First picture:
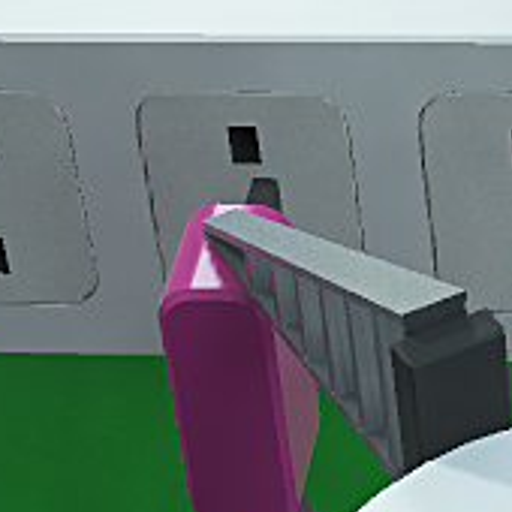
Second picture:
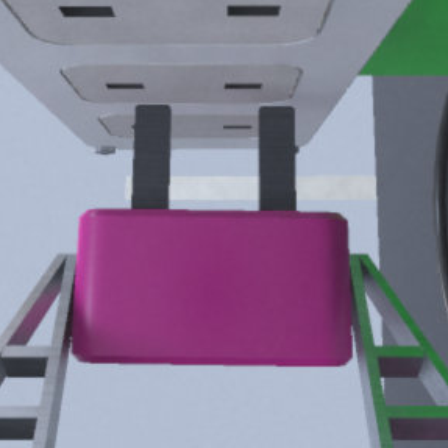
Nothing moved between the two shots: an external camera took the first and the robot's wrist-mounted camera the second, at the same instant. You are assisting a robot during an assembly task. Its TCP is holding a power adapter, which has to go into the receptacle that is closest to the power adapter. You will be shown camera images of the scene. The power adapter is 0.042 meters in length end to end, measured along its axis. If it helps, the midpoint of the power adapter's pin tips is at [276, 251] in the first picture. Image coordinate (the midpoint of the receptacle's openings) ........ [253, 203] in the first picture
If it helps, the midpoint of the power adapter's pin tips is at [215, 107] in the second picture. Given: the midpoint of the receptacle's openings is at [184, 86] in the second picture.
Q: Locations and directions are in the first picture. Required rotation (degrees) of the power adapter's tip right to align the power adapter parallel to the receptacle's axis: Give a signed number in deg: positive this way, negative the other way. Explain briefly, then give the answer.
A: Tip at [276, 251]
30 mm back along its center line: [242, 366]
If it were straight, that would be at [240, 368]
The difference has a component of 1.7 px right
At about 6.63 px/mm, that's 1.7 / 6.63 = 0.3 mm
Its tail end leans asin(0.3 / 30) = 1° that way, so its tip points left
Answer: 1
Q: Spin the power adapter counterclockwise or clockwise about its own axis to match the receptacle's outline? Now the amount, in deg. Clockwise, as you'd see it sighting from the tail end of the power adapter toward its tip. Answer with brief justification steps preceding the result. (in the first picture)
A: Across its tip, its midline runs from [263, 250] to [288, 251]
Matched to the receptacle, that would run from [263, 251] to [288, 251]
So it's rolled about 0°
Answer: 0°
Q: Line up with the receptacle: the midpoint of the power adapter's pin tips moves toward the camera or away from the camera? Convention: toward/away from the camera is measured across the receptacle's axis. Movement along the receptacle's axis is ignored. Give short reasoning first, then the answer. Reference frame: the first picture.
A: The first picture: tip at [276, 251], receptacle at [253, 203]
The second picture: tip at [215, 107], receptacle at [184, 86]
Let g be the gap along the axis, d the offset away from the first picture's camera, and s the offset to the right in the first picture
s ≈ 5.7 mm
In the first picture it looks 6.0 mm out along the axis: 0.61 g + 0.79 d - 0.01 s = 6.0
In the second picture it looks 3.7 mm out along the axis: 0.98 g + 0.07 d - 0.21 s = 3.7
Solving: g = 4.7 mm, d = 4.0 mm
Answer: toward
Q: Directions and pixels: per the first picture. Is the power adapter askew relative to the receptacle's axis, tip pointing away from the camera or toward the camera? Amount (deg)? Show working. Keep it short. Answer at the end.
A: Tip at [276, 251]
30 mm back along its center line: [242, 366]
If it were straight, that would be at [240, 368]
The difference has a component of 2.7 px toward the camera
At about 5.05 px/mm, that's 2.7 / 5.05 = 0.5 mm
Its tail end leans asin(0.5 / 30) = 1° that way, so its tip points away from the camera
Answer: 1° away
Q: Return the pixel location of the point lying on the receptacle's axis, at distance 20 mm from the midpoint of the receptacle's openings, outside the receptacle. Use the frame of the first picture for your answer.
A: [229, 279]
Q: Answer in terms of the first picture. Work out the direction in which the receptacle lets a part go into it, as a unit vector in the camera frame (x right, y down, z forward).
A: [0.14, -0.65, 0.75]
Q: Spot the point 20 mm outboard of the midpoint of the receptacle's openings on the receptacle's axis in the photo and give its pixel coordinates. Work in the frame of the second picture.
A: [182, 195]
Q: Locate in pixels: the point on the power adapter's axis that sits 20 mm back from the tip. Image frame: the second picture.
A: [213, 220]
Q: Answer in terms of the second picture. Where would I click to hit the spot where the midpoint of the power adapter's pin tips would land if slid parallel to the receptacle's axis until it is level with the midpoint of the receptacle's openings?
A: [215, 81]
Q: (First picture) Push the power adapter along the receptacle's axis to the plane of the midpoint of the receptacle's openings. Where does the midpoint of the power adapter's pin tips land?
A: [281, 233]
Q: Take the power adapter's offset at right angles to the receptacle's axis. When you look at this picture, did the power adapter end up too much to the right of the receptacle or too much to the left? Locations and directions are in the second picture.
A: right
